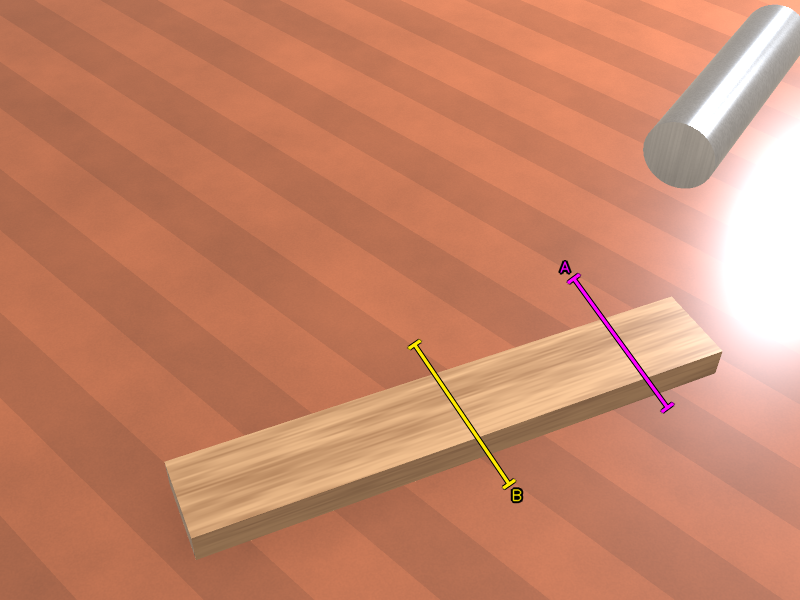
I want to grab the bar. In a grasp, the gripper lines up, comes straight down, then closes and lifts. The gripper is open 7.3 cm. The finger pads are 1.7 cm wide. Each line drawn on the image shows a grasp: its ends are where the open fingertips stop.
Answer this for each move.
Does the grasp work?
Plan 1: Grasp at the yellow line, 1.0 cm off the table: Yes.
